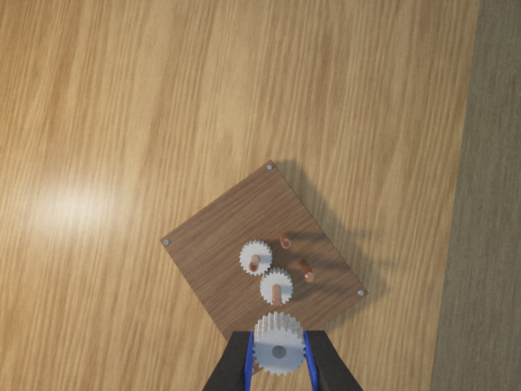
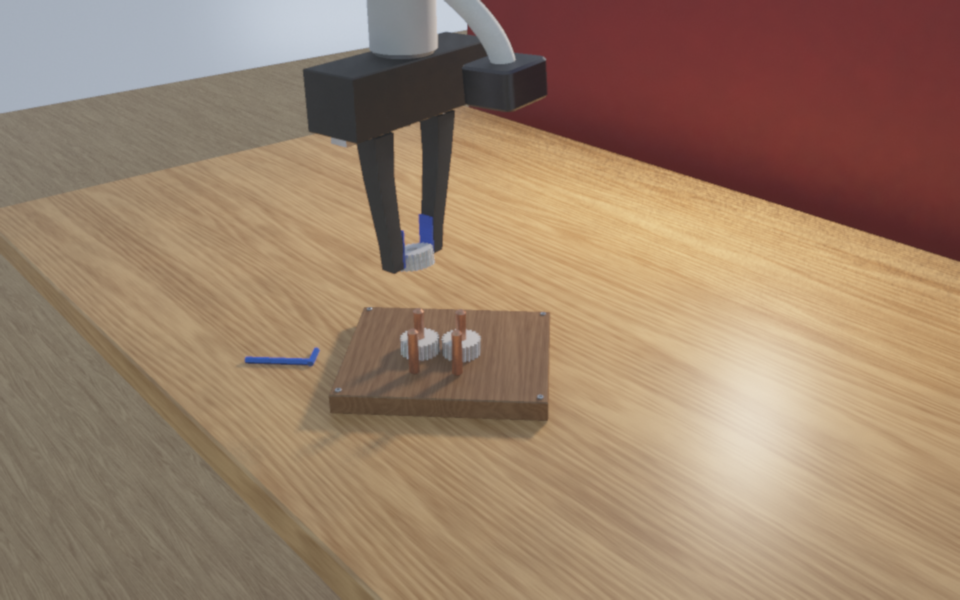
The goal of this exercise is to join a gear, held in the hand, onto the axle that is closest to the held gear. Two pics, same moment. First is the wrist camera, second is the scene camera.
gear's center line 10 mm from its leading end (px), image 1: (279, 349)
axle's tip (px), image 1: (277, 301)
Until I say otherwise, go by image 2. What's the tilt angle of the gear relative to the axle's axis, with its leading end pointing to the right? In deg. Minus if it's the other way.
+7.1
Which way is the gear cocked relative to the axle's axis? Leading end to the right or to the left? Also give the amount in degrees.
right, 7.1°
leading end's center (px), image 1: (278, 333)
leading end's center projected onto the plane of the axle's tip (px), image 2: (417, 308)
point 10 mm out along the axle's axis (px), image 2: (417, 296)
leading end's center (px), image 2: (415, 264)
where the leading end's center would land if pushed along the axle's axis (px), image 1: (277, 303)
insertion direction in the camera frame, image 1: [0.06, 0.05, 1.00]
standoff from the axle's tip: 33.9 mm
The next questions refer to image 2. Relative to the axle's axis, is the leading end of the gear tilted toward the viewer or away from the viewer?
toward
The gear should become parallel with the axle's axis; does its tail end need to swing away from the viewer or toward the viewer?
toward
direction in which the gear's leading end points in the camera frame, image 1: [0.06, -0.13, 0.99]
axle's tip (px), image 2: (418, 309)
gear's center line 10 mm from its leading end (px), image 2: (412, 251)
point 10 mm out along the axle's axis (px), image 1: (277, 309)
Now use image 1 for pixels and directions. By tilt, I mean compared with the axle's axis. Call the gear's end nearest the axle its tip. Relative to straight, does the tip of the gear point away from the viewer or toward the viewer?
toward
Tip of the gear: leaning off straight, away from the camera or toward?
Toward
